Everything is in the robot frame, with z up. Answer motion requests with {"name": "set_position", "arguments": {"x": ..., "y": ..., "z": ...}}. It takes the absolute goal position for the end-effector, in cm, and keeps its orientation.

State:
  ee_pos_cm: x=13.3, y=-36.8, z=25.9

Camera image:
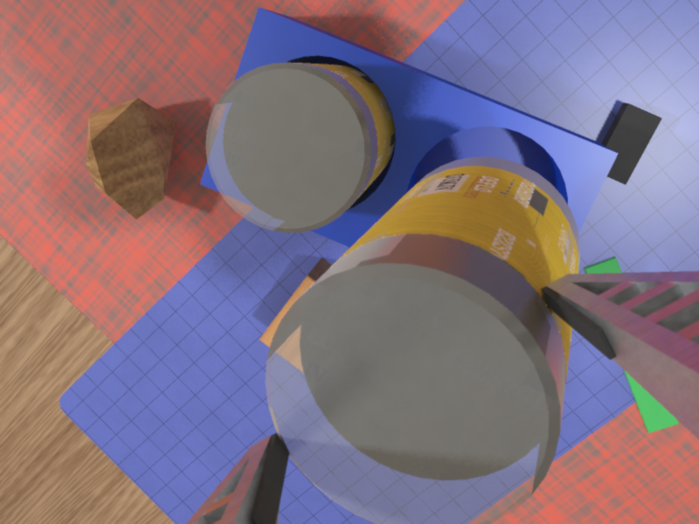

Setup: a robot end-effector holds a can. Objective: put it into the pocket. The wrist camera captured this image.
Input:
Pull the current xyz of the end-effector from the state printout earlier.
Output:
x=13.3, y=-36.8, z=25.9
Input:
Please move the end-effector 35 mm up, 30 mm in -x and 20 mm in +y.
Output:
{"name": "set_position", "arguments": {"x": 10.3, "y": -34.8, "z": 29.4}}
